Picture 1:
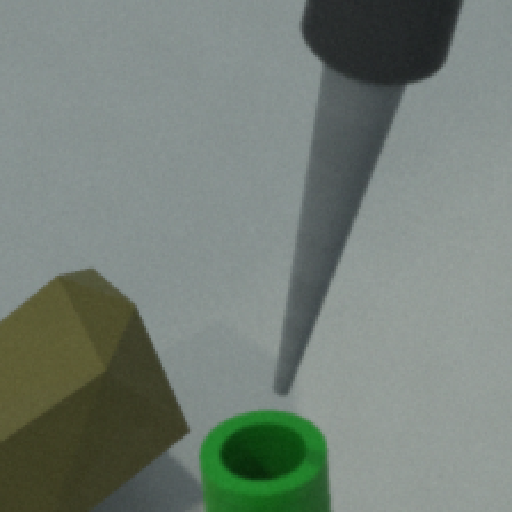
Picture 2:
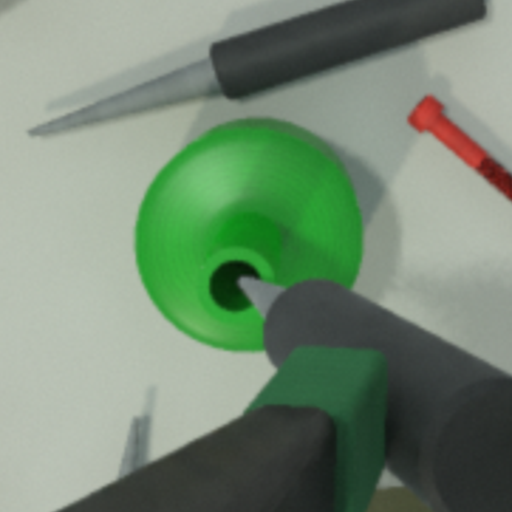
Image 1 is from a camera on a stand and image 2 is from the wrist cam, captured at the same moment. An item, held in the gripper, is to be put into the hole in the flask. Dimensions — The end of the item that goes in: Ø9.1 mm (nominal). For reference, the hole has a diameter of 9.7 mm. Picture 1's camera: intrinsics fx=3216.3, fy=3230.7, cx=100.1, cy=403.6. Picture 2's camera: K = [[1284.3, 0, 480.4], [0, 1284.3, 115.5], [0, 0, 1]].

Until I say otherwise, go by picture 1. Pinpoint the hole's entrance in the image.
(263, 451)
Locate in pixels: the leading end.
(281, 390)
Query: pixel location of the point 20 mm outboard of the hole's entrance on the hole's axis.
(250, 309)
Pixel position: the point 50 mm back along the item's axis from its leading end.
(379, 20)
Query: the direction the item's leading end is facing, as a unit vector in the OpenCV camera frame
[-0.15, 0.72, 0.68]
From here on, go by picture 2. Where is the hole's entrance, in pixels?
(235, 285)
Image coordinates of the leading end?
(244, 281)
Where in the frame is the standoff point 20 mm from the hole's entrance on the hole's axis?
(228, 308)
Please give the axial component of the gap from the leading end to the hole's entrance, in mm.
7 mm
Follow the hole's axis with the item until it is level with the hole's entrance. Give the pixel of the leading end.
(246, 274)
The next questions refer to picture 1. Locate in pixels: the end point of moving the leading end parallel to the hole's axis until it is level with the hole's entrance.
(285, 442)
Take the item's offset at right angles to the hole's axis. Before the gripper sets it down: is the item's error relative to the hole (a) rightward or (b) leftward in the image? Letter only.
a
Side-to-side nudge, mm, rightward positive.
-3 mm
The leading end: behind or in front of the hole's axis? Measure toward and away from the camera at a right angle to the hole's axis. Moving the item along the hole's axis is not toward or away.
behind
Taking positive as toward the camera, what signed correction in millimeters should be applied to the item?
+1 mm
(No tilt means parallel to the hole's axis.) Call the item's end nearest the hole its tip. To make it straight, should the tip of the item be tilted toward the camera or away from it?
The tip should be tilted 4° toward the camera.
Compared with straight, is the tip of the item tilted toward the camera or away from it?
The tip is tilted 4° away from the camera.
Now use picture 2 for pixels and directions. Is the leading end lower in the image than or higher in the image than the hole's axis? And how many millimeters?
higher, 2 mm
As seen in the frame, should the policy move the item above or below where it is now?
Below
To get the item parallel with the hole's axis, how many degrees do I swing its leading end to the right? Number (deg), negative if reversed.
15
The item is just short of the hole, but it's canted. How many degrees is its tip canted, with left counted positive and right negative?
+15°
